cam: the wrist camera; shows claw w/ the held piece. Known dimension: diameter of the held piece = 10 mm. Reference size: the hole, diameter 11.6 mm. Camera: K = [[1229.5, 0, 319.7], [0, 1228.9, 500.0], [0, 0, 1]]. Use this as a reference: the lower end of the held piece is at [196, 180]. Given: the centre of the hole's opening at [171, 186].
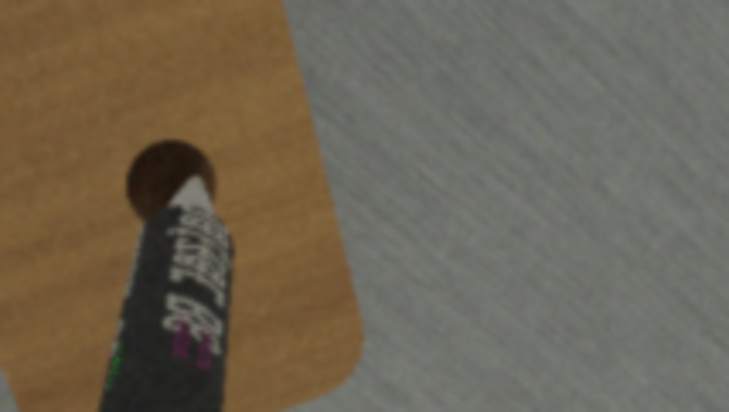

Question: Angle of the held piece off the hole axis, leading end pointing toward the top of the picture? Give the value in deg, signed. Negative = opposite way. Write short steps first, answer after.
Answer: Leading end at [196, 180]
50 mm back along its center line: [163, 399]
If it were straight, that would be at [302, 332]
The difference has a component of 60.4 px toward the bottom of the picture
At about 11.28 px/mm, that's 60.4 / 11.28 = 5.4 mm
Its back end leans asin(5.4 / 50) = 6° that way, so its leading end points toward the top of the picture
=> 6
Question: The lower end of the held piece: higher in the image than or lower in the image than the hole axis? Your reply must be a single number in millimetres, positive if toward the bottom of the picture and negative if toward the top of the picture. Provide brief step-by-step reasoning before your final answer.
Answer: Leading end at [196, 180], hole at [171, 186]
Gap along the axis ≈ 12.7 mm
Pushed straight in, it lands at [178, 155]
Its miss has a component of 30.5 px toward the top of the picture
Scale that way ≈ 8.02 px/mm
Offset = 30.5 / 8.02 = 3.8 mm
=> -3.8
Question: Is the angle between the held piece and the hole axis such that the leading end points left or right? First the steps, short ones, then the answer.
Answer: Leading end at [196, 180]
50 mm back along its center line: [163, 399]
If it were straight, that would be at [302, 332]
The difference has a component of 138.3 px left
At about 12.0 px/mm, that's 138.3 / 12.0 = 11.5 mm
Its back end leans asin(11.5 / 50) = 13° that way, so its leading end points right
=> right
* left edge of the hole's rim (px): [125, 189]
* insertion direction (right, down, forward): [-0.26, -0.47, 0.84]
